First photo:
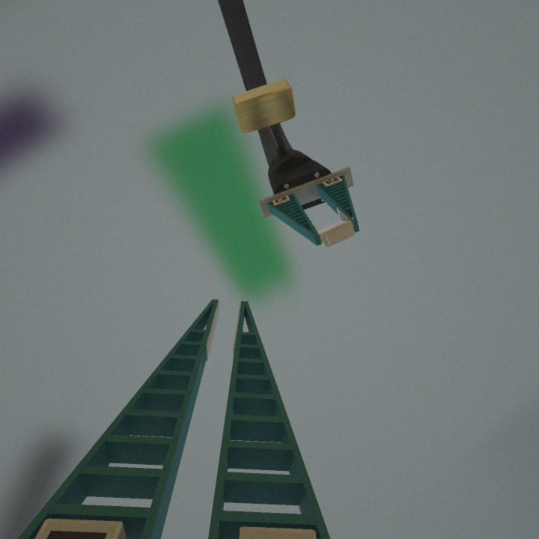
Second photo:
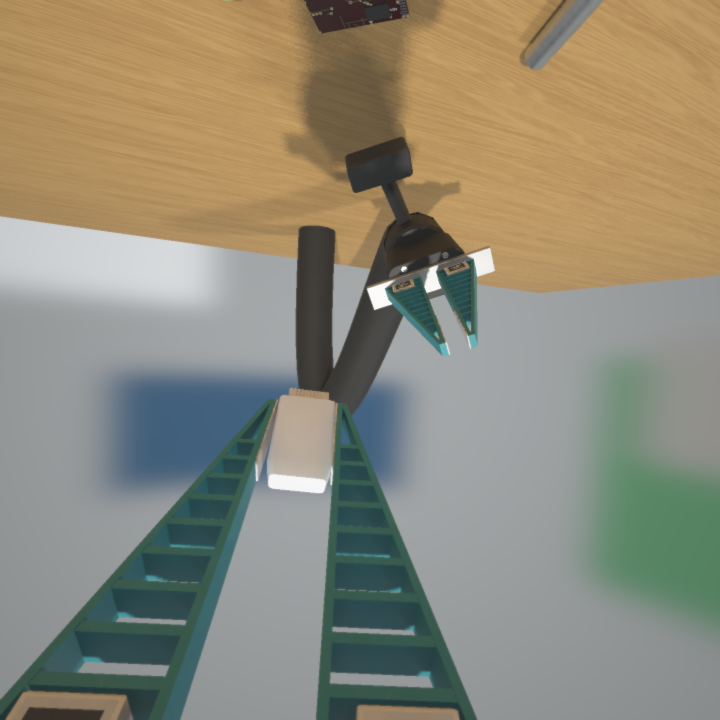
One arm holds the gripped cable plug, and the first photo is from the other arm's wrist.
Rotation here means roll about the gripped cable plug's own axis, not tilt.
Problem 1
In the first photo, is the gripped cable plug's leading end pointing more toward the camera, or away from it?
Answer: Toward

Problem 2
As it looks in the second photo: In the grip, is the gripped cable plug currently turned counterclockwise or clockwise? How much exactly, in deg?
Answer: Clockwise, 6 degrees
